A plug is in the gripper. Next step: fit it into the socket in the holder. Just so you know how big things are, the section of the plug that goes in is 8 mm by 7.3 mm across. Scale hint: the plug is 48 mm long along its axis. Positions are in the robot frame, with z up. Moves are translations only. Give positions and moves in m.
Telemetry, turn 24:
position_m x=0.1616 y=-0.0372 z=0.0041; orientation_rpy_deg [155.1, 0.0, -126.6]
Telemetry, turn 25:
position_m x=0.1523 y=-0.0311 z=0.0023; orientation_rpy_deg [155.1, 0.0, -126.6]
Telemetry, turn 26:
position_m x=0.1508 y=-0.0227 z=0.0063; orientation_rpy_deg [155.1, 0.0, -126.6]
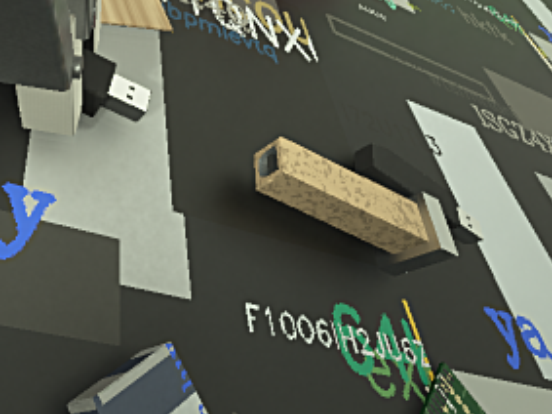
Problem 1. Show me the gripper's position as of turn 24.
x=0.1616 y=-0.0372 z=0.0041
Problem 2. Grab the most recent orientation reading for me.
[155.1, 0.0, -126.6]
